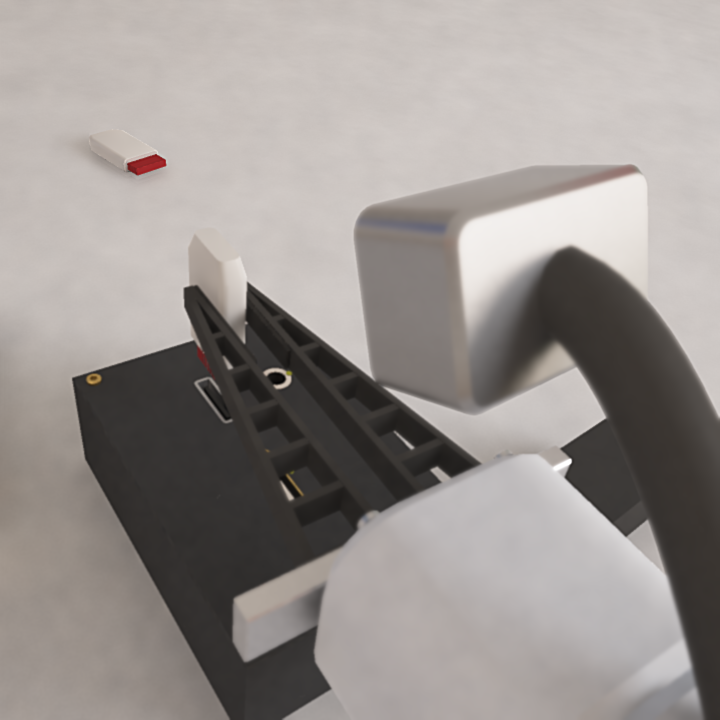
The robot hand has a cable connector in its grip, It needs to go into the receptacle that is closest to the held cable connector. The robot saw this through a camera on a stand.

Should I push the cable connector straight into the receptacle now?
Yes. It's lined up and straight, so slide it straight in.
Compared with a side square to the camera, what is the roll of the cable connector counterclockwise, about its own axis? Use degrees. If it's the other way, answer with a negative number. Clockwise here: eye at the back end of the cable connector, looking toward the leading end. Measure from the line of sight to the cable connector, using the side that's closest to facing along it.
25
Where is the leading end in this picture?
(216, 372)
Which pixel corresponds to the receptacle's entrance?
(217, 399)
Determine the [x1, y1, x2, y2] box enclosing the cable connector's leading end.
[197, 352, 237, 394]
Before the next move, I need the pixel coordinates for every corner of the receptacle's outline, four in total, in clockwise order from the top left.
(196, 382), (208, 378), (238, 416), (225, 421)
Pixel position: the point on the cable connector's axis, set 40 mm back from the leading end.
(216, 268)
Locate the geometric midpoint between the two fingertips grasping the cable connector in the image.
(211, 290)
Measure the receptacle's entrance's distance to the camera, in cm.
25.9 cm
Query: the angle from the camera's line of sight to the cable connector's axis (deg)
48°
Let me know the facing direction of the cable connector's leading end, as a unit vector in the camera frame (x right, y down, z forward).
[-0.12, 0.76, 0.64]
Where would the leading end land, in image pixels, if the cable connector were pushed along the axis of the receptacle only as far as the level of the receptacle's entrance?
(216, 399)
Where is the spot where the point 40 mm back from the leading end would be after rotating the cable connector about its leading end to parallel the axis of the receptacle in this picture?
(216, 268)
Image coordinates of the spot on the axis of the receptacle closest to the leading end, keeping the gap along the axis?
(216, 372)
